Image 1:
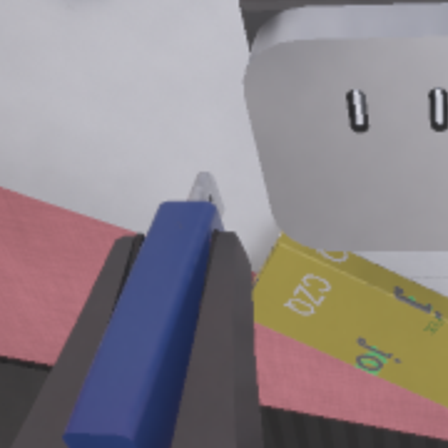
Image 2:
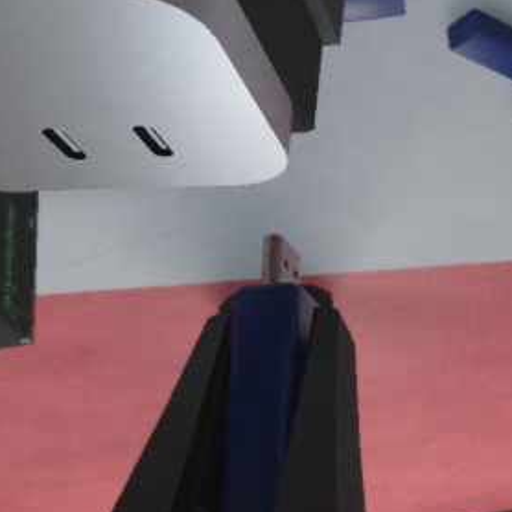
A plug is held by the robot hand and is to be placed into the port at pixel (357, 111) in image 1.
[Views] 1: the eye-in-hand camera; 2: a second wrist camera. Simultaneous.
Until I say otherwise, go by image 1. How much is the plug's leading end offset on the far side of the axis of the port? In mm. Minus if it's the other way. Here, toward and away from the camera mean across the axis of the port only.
6.1

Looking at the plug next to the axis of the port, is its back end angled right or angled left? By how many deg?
Left, 4°

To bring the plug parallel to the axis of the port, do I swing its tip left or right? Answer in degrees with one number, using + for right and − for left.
-4

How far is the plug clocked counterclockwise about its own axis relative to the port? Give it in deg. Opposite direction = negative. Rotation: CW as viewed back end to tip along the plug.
2

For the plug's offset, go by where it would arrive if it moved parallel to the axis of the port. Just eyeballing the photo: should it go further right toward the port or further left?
It should go further right.

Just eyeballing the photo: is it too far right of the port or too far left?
It's too far left.
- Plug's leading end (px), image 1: (211, 191)
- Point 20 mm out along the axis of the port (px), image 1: (345, 209)
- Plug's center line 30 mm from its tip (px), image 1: (142, 376)
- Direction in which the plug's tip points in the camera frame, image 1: [0.10, -0.67, 0.74]
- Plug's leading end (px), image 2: (282, 245)
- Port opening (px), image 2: (153, 141)
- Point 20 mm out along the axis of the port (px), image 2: (128, 282)
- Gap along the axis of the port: 15.8 mm
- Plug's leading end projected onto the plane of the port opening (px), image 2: (294, 134)
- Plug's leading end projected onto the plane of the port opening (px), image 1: (232, 116)

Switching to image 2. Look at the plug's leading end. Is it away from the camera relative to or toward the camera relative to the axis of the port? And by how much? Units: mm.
Toward, 8.0 mm
